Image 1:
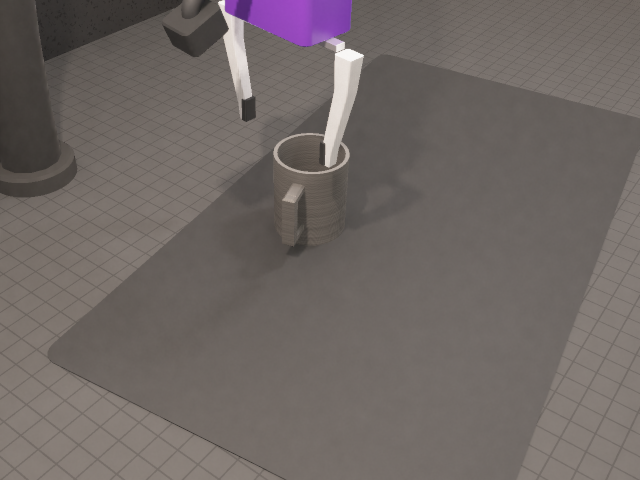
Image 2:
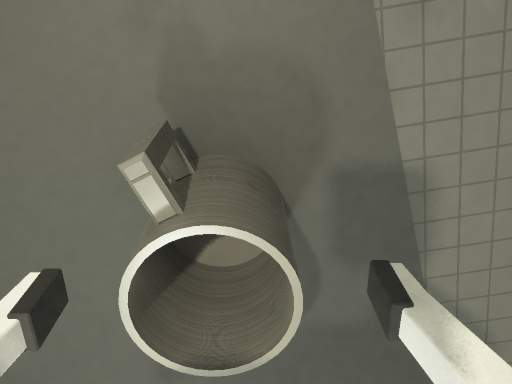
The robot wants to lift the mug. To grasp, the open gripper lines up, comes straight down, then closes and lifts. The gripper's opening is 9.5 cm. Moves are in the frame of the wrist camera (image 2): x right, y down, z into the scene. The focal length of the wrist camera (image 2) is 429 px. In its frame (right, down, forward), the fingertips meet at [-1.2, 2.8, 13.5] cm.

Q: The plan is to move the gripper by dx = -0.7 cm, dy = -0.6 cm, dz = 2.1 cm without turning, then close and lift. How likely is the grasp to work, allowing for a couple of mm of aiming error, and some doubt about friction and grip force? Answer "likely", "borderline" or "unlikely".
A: unlikely

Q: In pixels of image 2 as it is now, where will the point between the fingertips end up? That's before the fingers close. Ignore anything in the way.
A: [202, 251]
